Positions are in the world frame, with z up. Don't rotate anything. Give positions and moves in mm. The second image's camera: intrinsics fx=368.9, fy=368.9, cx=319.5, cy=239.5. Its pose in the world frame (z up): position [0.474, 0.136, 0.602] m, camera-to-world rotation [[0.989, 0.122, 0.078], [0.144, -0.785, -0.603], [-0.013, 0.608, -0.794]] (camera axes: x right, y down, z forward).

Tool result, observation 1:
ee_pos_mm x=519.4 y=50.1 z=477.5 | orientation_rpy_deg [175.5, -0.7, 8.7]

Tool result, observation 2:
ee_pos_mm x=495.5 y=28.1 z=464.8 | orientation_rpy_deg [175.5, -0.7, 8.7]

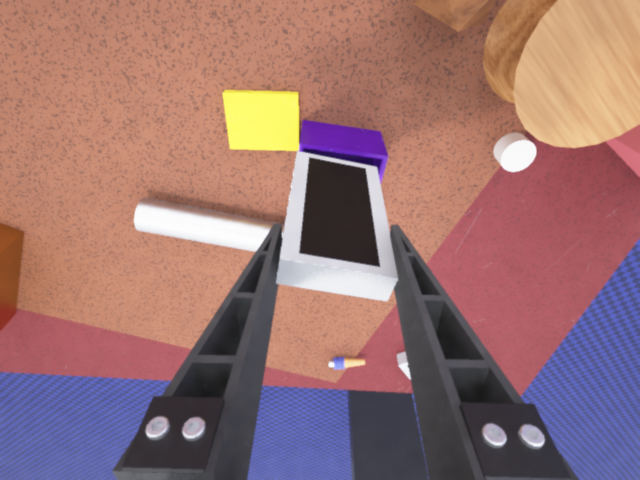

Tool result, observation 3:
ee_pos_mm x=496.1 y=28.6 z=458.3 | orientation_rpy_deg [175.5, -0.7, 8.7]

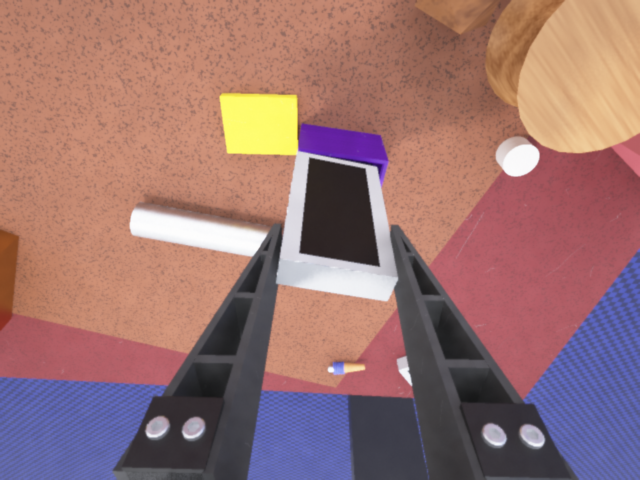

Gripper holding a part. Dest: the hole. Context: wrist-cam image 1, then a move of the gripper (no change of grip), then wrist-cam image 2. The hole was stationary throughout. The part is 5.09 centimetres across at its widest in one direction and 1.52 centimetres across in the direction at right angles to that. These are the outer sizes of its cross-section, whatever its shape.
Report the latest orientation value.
[175.5, -0.7, 8.7]
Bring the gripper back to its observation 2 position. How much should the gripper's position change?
x=-0.6 y=-0.5 z=6.5
